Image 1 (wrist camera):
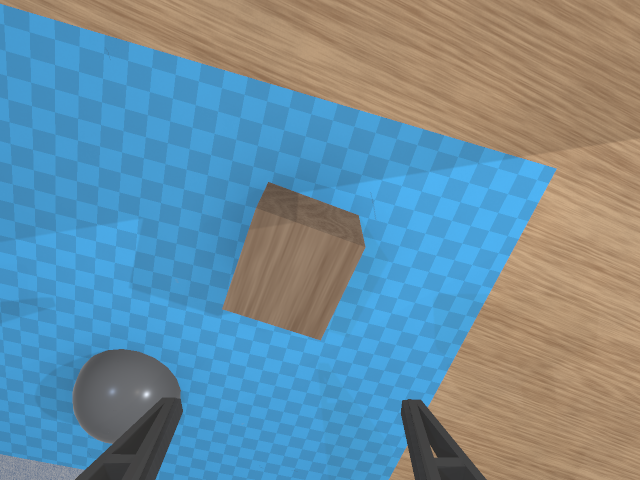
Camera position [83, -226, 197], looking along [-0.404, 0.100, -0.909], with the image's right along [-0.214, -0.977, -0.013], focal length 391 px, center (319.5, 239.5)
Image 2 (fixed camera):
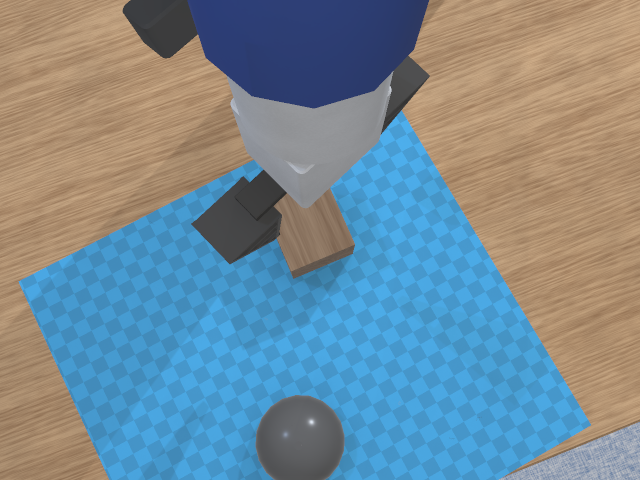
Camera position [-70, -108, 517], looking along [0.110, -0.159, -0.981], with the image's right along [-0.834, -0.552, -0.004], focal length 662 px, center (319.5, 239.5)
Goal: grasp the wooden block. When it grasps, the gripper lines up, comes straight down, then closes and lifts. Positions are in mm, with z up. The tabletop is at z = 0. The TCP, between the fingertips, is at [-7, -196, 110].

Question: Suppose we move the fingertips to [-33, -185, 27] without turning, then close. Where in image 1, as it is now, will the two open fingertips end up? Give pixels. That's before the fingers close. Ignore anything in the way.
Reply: [232, 317] and [358, 318]

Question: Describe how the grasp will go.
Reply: It slips out as the fingers close.

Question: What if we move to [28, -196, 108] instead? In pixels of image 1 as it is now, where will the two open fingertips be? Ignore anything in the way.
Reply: [140, 306] and [383, 307]

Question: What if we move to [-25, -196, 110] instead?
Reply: [203, 445] and [408, 447]

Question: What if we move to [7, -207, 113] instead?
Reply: [198, 372] and [435, 374]

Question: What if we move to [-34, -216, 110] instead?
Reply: [268, 456] and [472, 458]

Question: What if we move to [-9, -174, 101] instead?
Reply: [132, 395] and [331, 397]

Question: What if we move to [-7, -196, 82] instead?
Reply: [208, 341] and [387, 343]
